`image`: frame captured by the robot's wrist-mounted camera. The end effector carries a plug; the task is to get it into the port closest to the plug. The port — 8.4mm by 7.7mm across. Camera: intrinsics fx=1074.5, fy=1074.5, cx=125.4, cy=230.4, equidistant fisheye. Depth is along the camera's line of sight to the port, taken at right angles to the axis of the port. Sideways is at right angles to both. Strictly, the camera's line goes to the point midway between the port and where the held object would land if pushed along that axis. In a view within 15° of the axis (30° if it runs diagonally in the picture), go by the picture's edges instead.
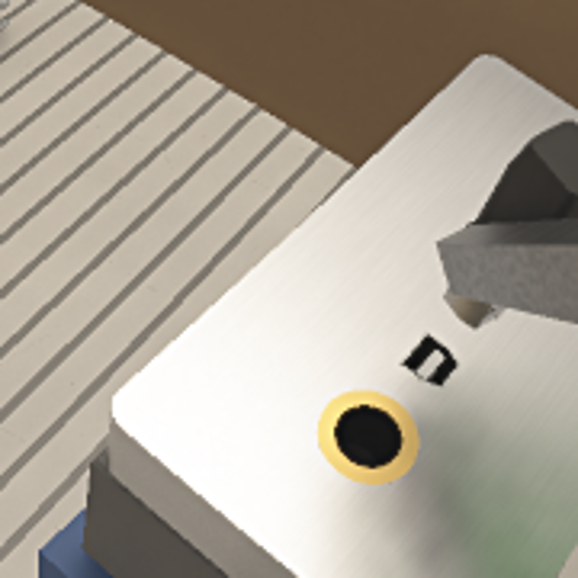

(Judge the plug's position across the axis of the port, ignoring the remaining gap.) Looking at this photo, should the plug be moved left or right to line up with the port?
It should be moved left.
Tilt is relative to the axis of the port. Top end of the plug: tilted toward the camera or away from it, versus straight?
Toward
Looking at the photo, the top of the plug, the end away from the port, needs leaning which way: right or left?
left
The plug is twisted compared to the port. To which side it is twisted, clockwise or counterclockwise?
Clockwise
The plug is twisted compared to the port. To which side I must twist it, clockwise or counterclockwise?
Counterclockwise
